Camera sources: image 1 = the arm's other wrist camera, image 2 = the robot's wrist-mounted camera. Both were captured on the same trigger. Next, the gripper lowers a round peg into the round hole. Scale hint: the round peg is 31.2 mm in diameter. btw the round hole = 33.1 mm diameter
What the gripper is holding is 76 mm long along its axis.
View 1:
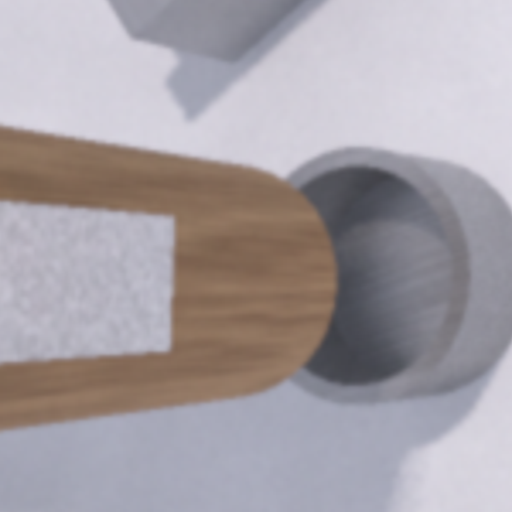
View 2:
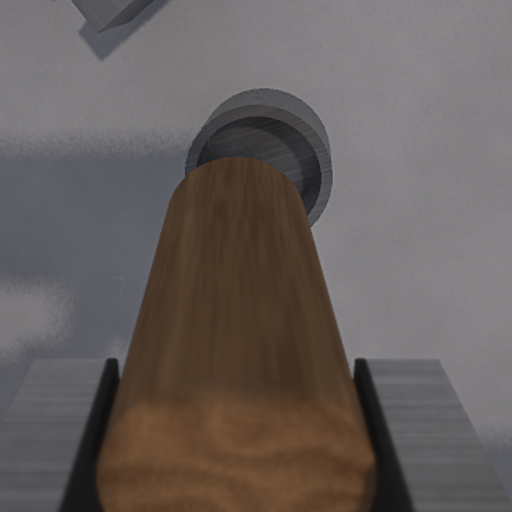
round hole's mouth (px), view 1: [353, 275]
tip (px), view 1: [228, 280]
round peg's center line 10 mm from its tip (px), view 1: [190, 280]
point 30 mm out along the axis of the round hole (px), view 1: [238, 272]
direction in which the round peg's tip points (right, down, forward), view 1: [0.27, 0.05, 0.96]
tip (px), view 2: [236, 225]
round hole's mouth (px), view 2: [257, 180]
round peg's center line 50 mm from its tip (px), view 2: [236, 353]
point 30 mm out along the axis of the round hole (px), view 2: [246, 223]
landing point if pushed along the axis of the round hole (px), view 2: [248, 183]
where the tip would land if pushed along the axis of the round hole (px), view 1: [339, 282]
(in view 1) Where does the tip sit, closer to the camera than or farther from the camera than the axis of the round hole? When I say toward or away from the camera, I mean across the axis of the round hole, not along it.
farther
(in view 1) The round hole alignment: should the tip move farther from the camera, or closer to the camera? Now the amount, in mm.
closer, 2.5 mm
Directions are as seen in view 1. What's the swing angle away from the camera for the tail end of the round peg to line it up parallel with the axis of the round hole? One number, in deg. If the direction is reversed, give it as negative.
6.4
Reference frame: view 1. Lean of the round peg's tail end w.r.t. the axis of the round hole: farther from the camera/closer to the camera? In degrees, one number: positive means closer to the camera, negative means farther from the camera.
6.4
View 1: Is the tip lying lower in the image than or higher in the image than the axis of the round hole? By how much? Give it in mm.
lower, 1.1 mm
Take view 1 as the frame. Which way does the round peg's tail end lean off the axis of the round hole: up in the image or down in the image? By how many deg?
0.0 degrees
